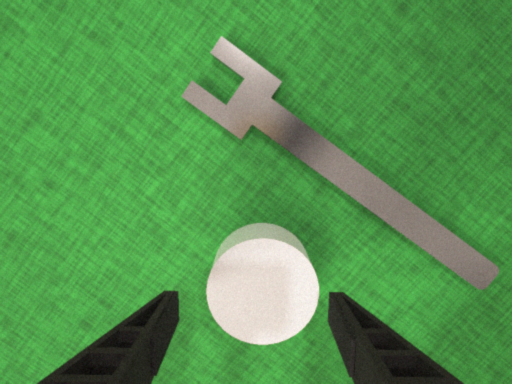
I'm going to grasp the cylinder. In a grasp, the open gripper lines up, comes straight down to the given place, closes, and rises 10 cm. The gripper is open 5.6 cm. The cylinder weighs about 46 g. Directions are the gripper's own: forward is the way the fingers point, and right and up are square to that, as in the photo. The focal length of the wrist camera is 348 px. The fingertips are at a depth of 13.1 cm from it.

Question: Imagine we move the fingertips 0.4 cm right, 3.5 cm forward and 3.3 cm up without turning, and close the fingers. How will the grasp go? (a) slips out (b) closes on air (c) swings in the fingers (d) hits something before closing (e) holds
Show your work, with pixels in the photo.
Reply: Open fingertips: (202, 202) and (324, 204)
Their height above the table: 1.3 cm
Way in: clear.
Between the pads: nothing. They close 0.6 cm to the side of it.
Answer: b

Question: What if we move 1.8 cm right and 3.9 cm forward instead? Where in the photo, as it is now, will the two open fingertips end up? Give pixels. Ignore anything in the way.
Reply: (234, 267) and (349, 268)

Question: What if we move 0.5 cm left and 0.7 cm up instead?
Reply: (164, 288) and (314, 290)
